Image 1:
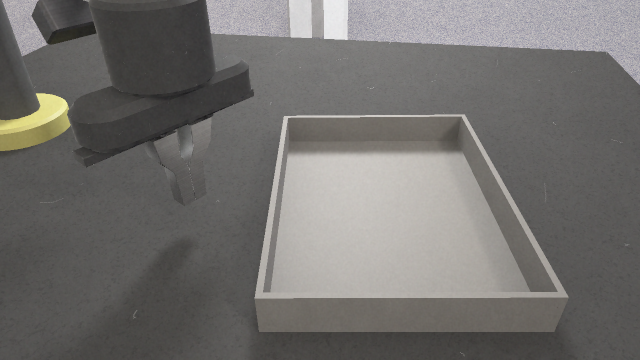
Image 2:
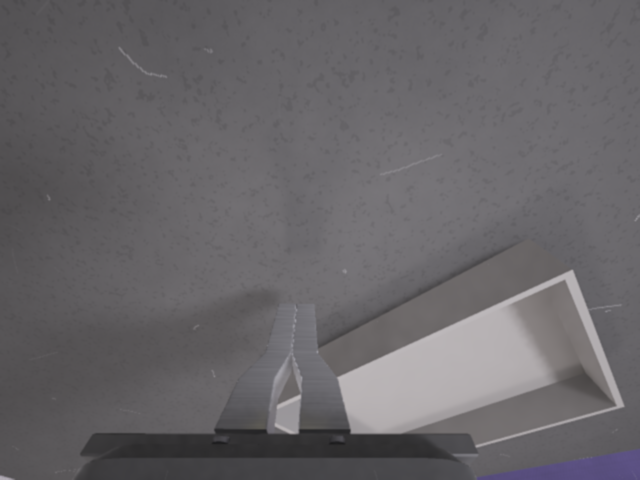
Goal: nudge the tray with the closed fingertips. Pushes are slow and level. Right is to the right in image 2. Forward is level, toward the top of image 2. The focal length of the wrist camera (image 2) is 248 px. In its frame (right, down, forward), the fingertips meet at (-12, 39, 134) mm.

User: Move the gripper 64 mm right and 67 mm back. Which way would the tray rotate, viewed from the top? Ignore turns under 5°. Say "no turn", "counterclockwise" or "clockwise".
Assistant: no turn
